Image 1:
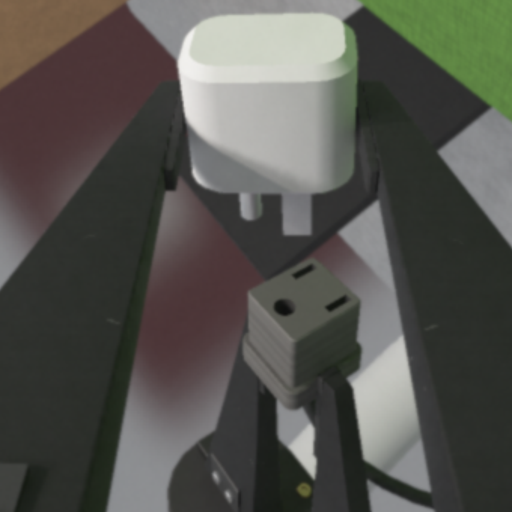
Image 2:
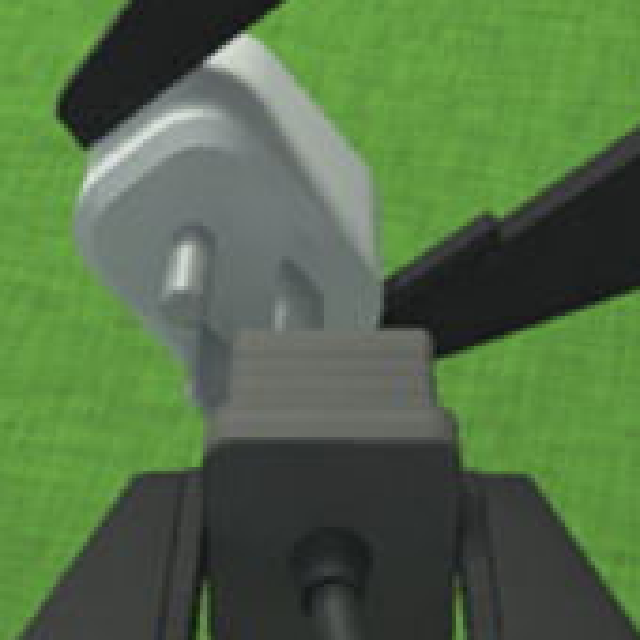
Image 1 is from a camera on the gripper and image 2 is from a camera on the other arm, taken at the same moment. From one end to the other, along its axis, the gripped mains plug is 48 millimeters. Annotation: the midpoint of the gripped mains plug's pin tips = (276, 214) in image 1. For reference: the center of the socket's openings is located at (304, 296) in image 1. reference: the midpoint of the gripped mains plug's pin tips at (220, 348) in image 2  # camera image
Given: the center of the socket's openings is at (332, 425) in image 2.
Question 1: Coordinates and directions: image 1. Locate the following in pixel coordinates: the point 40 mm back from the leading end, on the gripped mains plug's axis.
(268, 71)
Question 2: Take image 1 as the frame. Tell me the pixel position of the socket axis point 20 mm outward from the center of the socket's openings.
(306, 234)
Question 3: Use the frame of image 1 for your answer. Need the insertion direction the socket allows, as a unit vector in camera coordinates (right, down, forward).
[0.03, 0.83, 0.55]
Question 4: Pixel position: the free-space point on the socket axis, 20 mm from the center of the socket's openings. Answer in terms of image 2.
(332, 334)
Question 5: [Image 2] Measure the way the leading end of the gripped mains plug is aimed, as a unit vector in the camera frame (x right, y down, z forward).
[-0.03, 0.58, -0.82]
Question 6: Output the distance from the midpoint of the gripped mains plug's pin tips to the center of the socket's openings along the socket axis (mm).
17.2 mm
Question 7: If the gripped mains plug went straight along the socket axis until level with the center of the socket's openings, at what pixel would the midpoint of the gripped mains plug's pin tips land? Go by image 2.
(211, 427)
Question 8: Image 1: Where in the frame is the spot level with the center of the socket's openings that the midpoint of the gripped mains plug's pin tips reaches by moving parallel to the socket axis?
(275, 266)
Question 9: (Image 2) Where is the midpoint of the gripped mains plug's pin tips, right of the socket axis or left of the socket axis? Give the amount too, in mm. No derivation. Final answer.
left, 11.7 mm
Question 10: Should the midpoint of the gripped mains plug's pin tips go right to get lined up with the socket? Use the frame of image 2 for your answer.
yes
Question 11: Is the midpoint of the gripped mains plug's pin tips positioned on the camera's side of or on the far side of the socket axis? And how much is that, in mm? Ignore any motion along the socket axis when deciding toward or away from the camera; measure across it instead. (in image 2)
far side, 1.1 mm
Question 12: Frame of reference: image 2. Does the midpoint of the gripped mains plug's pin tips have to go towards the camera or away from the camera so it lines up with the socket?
towards
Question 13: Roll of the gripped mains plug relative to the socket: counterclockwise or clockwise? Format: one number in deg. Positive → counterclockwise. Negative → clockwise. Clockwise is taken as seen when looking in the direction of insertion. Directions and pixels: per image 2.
-39
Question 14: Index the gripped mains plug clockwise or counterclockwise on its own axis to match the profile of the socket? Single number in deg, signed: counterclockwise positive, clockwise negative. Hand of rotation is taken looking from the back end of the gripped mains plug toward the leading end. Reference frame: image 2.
39
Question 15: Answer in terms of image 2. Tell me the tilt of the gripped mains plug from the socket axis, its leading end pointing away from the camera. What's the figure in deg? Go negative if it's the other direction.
3
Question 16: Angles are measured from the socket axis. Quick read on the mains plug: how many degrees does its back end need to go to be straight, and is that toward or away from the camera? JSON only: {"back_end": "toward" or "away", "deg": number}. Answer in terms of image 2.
{"back_end": "away", "deg": 3}
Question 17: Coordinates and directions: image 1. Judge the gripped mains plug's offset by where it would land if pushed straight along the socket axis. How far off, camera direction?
9.4 mm too far from the camera.
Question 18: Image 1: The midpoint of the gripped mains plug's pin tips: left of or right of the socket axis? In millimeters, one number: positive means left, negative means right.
7.1
